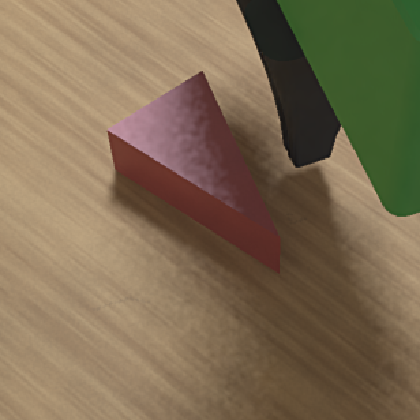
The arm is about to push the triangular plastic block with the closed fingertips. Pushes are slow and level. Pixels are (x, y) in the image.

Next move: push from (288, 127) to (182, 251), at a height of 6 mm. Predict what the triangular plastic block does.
It slides, and turns clockwise by about 45° (seen from above).
